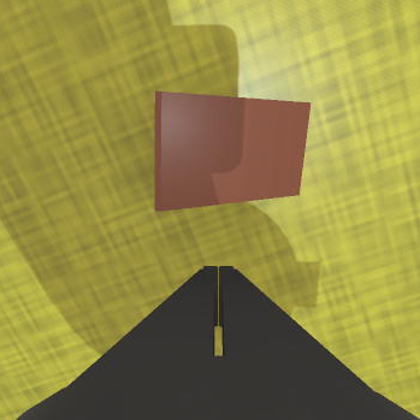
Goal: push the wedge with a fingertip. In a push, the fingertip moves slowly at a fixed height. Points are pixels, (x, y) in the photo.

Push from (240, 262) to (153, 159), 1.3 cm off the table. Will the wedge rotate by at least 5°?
Yes
